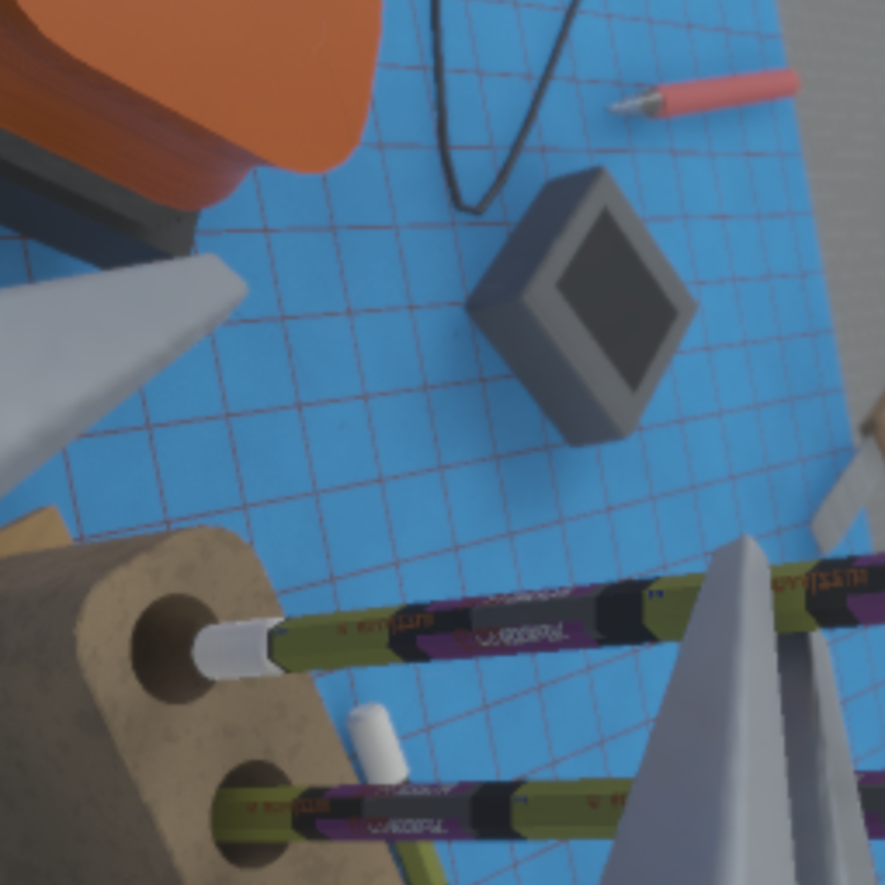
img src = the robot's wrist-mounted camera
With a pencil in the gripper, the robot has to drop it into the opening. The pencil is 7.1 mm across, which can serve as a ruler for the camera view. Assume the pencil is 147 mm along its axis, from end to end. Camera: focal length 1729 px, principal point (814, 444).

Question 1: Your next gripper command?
It's lined up and straight, so slide it straight in.
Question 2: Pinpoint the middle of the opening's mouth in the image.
(178, 649)
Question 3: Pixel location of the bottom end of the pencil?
(211, 652)
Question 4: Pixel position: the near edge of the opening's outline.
(129, 653)
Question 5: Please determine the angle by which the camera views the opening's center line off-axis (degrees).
37°
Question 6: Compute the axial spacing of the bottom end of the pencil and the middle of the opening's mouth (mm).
4.3 mm
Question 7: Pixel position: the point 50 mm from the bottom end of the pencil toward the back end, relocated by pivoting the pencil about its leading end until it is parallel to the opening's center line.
(495, 625)
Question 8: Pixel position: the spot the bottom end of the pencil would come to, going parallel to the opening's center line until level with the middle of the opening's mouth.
(190, 654)
